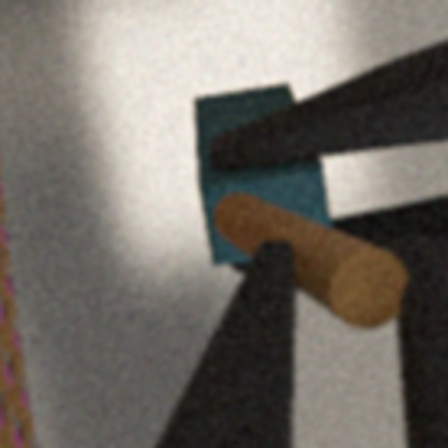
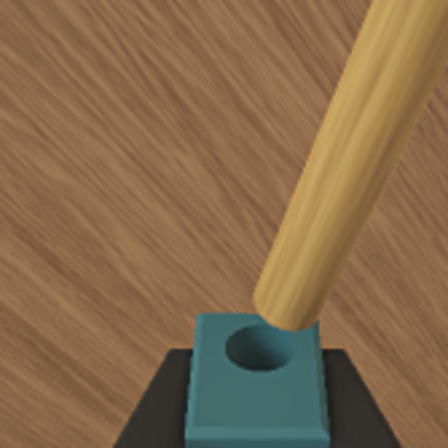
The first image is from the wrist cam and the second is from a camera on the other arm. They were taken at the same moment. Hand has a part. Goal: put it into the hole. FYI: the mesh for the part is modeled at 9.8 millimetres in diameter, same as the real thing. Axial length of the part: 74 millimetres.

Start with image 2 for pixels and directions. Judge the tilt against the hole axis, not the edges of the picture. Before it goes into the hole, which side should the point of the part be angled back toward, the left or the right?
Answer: It should be angled back toward the right.
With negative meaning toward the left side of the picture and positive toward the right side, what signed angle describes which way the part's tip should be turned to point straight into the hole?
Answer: +15°
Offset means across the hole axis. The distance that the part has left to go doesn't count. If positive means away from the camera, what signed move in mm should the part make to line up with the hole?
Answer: -2.1 mm
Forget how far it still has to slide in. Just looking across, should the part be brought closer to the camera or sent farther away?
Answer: closer
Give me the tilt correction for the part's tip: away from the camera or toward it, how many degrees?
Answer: Toward the camera, 11°
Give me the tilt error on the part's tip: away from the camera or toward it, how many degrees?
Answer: Away from the camera, 11°
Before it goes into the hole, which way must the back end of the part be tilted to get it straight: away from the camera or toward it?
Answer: The back end must be tilted 11° away from the camera.
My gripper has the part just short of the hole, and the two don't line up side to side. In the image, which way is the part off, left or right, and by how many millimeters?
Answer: Right, 3.7 mm
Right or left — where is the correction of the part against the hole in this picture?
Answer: Left
